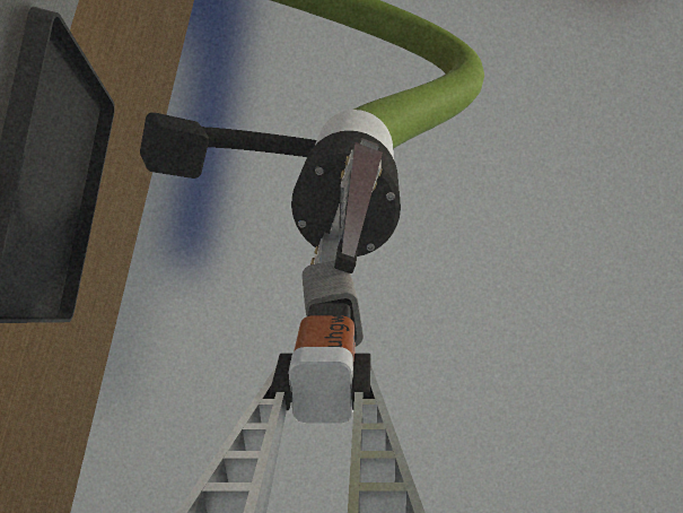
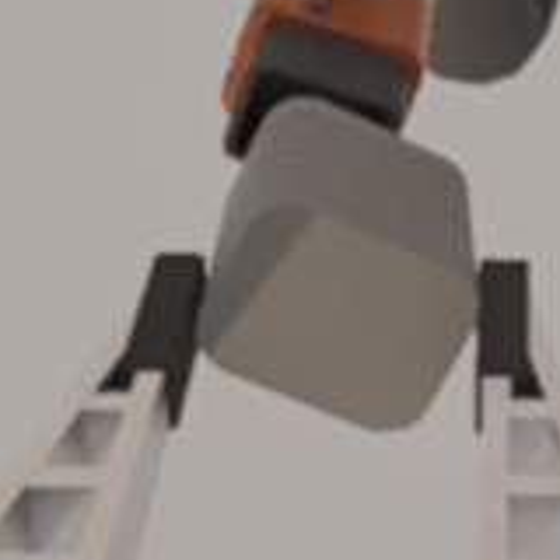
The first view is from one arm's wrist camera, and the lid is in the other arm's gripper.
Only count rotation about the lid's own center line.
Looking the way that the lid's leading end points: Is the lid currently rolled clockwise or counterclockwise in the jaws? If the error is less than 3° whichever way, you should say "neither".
clockwise
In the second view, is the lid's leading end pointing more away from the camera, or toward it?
away
